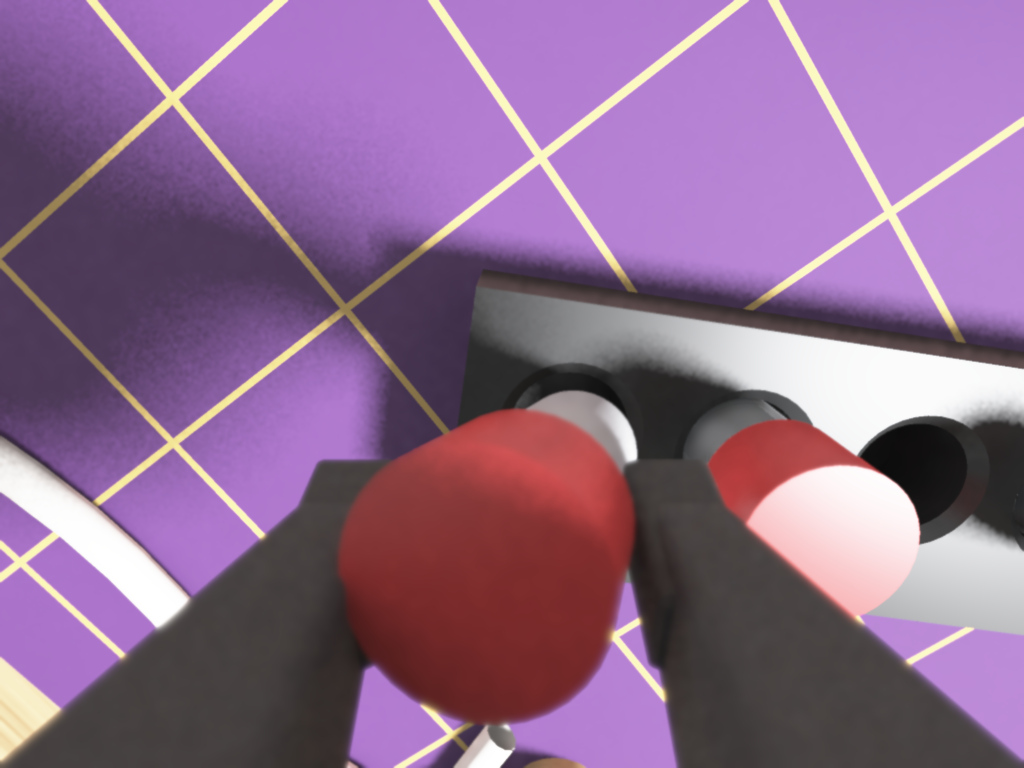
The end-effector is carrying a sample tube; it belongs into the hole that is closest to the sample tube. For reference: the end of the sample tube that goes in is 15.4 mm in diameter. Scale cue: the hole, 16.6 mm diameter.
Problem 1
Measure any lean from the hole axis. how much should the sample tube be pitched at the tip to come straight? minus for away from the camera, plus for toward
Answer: +14°
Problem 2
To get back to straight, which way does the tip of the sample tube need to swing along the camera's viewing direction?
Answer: Toward the camera
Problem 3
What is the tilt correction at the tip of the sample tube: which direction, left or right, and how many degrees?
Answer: Left, 12°
